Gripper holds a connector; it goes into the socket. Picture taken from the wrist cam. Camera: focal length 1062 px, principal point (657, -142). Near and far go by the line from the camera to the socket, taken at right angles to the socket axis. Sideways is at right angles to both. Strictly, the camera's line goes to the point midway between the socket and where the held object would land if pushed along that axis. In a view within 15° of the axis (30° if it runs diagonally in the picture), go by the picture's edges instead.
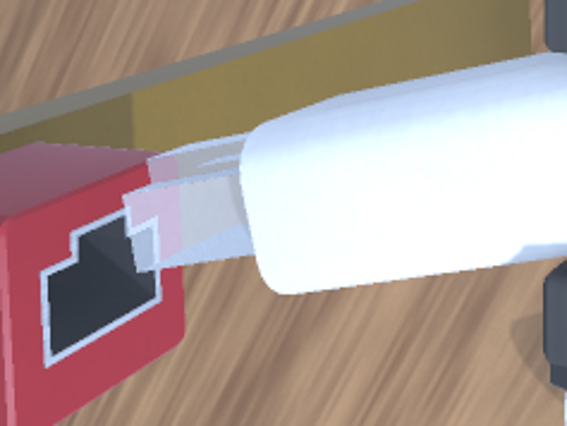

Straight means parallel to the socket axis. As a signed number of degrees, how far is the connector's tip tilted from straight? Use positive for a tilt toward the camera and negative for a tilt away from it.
-5°
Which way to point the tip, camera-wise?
Toward the camera.
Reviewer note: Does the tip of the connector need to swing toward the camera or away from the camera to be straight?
The tip needs to swing 5° toward the camera.
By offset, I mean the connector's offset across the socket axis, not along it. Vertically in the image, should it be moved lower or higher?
Lower
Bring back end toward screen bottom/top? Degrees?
Toward screen bottom, 11°
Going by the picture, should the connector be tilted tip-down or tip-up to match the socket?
tip-up
